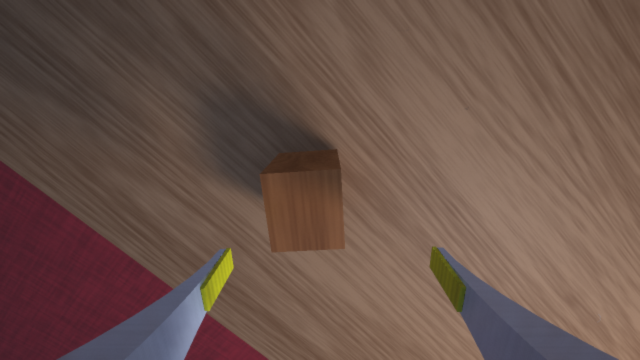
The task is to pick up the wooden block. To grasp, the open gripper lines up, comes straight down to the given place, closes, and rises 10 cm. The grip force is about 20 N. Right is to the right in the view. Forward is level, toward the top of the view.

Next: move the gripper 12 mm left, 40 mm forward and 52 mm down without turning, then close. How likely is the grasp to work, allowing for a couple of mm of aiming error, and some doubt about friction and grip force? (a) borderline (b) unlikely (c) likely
a

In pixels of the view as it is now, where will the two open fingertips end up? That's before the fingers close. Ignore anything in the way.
[236, 147] and [383, 144]

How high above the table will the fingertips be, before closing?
19 mm

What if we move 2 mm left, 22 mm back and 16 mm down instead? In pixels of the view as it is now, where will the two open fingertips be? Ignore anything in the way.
[244, 275] and [408, 275]
